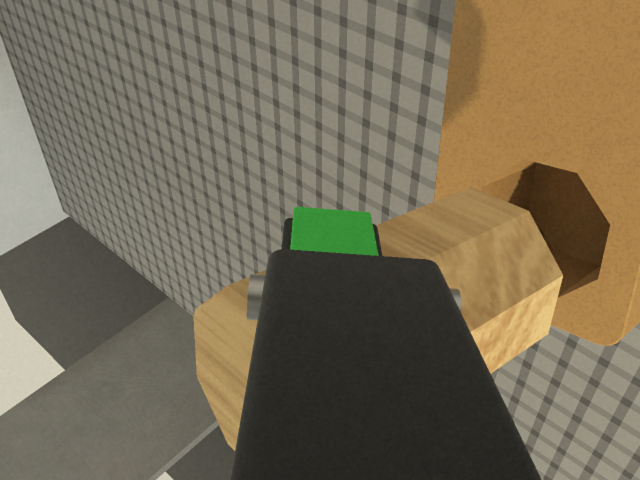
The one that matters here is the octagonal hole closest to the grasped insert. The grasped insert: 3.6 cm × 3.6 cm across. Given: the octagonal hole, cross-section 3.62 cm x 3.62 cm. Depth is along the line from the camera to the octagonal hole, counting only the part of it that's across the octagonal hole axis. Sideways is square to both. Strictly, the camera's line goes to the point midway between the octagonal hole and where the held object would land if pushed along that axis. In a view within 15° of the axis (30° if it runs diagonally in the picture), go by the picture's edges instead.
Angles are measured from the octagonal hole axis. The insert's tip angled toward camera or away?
toward
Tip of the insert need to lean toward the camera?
No
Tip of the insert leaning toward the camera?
Yes
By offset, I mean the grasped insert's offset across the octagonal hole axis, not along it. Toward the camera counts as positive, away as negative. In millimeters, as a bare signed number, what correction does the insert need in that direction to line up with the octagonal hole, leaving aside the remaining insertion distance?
-4.7
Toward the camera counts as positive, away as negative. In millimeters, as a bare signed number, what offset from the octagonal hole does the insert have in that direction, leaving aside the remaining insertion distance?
4.7
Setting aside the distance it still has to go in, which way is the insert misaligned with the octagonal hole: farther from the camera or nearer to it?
Nearer
